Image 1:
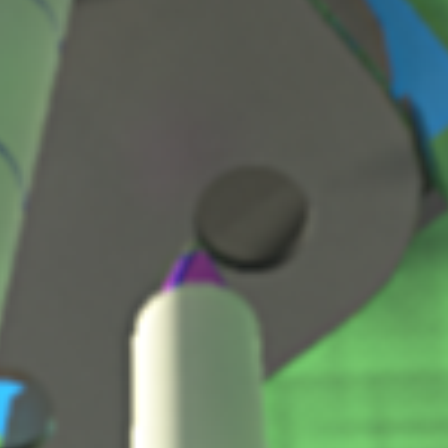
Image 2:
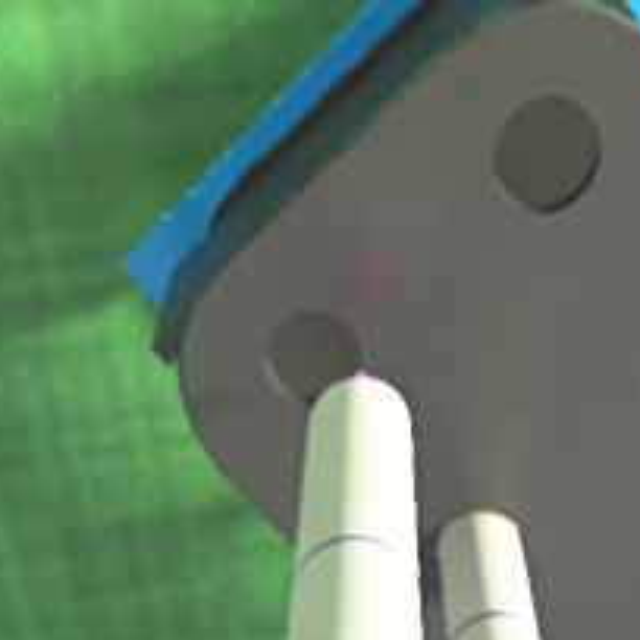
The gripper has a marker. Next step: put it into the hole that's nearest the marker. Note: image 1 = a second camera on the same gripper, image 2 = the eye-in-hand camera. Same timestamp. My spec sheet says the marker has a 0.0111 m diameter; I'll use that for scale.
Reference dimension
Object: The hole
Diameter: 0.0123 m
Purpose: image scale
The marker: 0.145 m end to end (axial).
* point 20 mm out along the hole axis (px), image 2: [310, 428]
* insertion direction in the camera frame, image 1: [-0.01, -0.39, 0.92]
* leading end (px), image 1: [195, 245]
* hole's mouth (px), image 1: [252, 220]
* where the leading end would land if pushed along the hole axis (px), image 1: [195, 222]
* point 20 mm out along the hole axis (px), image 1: [257, 305]
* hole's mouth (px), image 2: [313, 360]
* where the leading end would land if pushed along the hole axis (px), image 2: [359, 357]
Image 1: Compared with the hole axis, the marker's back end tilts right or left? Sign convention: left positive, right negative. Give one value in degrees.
-1.0
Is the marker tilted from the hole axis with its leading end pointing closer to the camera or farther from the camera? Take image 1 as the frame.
closer
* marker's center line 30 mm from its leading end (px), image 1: [200, 408]
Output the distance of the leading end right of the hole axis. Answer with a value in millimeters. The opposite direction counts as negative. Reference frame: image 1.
-5.9
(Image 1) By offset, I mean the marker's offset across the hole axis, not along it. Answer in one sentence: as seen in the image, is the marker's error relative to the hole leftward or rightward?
Its error is leftward.
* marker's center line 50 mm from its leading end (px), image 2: [355, 553]
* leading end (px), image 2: [360, 375]
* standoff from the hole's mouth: 5.6 mm
